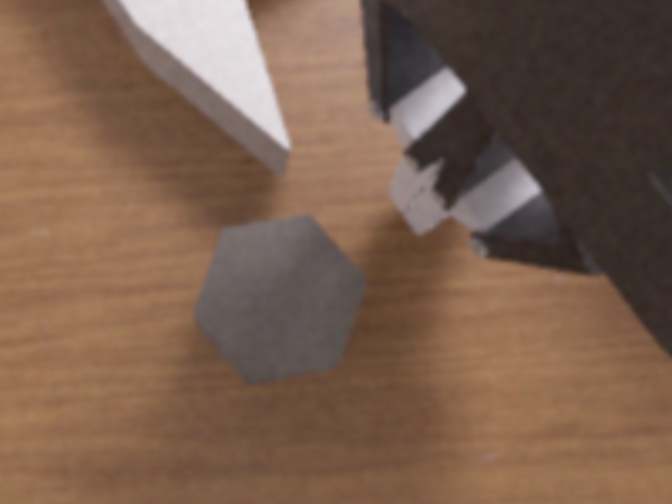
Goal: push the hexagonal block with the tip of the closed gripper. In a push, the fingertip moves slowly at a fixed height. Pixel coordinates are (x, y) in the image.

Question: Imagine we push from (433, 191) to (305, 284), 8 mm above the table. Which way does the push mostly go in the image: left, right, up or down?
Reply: left

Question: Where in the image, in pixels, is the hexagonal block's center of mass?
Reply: (277, 302)

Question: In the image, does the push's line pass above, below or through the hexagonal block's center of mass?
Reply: Through it

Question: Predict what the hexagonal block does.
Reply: It slides along with almost no turn.
